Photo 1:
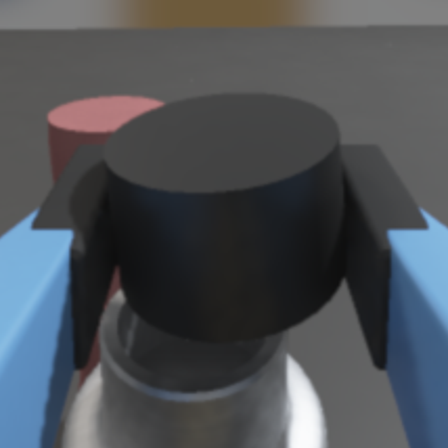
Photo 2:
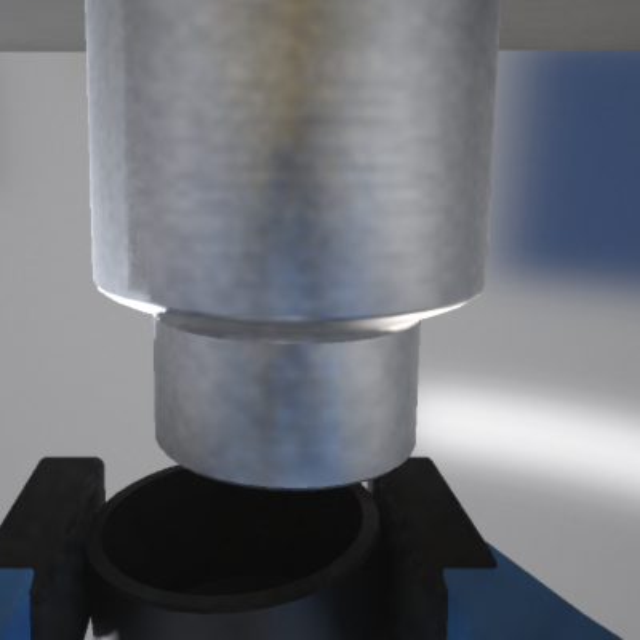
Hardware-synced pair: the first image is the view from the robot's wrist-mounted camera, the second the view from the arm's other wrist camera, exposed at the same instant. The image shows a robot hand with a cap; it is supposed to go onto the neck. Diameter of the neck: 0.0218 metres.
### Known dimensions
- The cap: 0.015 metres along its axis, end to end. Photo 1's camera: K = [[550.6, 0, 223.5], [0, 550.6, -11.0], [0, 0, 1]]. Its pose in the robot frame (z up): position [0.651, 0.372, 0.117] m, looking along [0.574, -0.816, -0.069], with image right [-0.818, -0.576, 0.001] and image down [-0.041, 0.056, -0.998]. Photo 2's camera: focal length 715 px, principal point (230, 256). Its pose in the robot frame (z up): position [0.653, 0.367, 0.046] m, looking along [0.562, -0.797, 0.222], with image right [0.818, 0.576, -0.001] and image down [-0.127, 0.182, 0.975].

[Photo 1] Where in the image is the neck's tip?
(194, 315)
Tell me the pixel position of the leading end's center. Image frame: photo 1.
(232, 257)
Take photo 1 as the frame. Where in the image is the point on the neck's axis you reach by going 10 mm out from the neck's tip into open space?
(194, 235)
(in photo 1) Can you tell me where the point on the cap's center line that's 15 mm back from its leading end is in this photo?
(221, 132)
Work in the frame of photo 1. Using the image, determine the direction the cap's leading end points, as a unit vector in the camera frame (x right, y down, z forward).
[0.09, 0.99, 0.15]
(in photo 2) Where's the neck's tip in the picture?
(283, 433)
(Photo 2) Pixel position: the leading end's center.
(231, 515)
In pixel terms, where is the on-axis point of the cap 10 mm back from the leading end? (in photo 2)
(241, 621)
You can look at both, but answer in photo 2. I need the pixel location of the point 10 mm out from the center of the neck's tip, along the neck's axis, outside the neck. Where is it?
(282, 542)
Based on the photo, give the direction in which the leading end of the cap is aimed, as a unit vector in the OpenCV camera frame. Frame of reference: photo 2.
[-0.09, -0.99, -0.14]
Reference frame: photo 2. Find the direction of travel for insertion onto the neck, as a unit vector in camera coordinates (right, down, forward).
[0.00, -0.99, -0.15]
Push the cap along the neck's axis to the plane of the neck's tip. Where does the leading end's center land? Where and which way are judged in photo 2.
(231, 433)
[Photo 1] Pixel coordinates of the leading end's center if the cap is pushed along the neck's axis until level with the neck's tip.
(232, 316)
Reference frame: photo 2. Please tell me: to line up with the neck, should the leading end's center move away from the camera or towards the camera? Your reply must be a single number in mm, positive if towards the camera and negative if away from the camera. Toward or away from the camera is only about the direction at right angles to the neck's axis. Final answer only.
-0.3
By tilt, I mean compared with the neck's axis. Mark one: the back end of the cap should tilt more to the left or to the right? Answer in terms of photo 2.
left
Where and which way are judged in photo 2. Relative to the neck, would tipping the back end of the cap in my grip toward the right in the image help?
No
